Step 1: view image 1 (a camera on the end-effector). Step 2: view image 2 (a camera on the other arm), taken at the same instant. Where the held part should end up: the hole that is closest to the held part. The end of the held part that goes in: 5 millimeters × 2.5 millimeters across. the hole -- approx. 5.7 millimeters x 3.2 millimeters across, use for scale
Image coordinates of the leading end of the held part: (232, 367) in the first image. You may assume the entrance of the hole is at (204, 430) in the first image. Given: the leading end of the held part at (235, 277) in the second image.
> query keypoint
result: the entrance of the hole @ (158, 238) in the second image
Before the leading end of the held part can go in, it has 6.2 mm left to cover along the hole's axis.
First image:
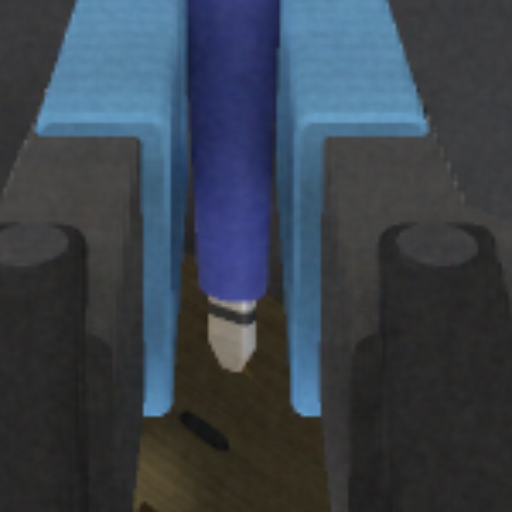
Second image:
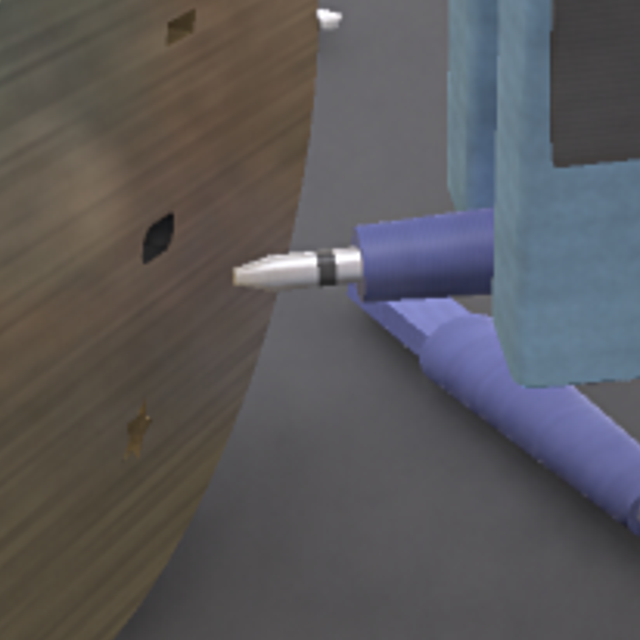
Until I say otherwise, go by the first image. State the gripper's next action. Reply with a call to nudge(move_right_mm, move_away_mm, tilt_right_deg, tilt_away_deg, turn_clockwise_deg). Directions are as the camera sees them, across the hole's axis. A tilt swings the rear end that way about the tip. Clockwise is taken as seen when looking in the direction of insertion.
nudge(0.9, -1.9, 27, 14, -16)
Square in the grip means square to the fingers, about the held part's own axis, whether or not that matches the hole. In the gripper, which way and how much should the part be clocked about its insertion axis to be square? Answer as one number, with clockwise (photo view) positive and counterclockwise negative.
-30.4°
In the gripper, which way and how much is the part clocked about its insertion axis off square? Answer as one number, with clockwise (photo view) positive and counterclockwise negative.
30.4°
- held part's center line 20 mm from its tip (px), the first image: (232, 184)
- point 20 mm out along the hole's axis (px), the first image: (304, 265)
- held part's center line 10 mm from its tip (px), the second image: (369, 263)
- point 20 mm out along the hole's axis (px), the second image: (411, 301)
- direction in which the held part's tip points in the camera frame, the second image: [-0.99, 0.10, 0.14]
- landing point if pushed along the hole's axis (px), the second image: (160, 258)
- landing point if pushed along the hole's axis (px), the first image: (202, 417)
